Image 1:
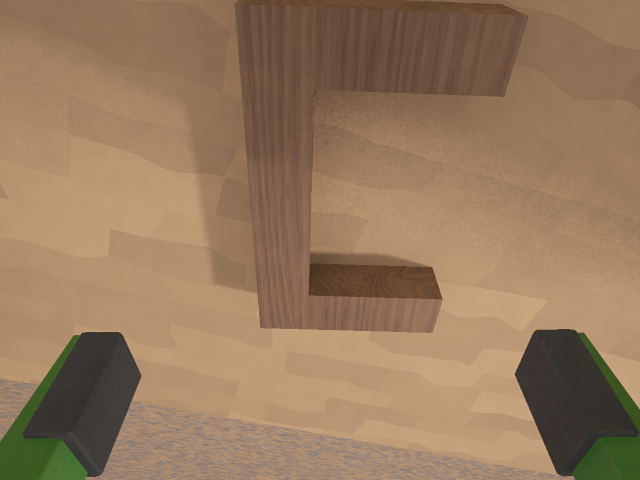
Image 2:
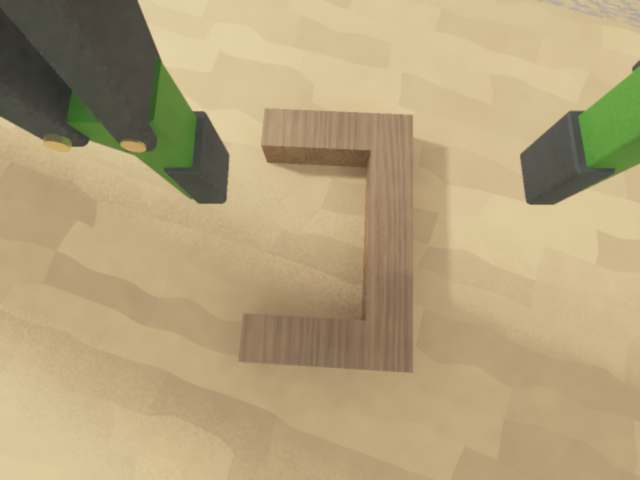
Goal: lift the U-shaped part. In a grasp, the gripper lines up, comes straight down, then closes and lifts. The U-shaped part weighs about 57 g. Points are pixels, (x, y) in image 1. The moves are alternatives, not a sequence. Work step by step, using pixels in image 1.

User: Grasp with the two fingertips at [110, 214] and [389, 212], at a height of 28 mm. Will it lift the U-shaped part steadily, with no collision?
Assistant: Way in: clear.
Between the pads: nothing. They close 8 mm short of it.
Answer: No

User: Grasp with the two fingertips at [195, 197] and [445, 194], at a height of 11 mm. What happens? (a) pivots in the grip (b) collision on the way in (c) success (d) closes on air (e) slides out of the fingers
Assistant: Way in: clear.
The fingers overlap it by 9 mm from their tips.
Width at the pads: 20 mm
Once gripped, the pads press on it head-on.
Weight: about 57 g
Center of mass: [331, 196], 17 mm horizontally from the middle of where it's gripped
The pads can hold that.
Answer: c

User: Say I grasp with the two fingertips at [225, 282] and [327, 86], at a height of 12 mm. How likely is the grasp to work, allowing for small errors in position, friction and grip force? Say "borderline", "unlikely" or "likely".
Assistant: Way in: a finger hits the U-shaped part at [304, 76].
Answer: unlikely
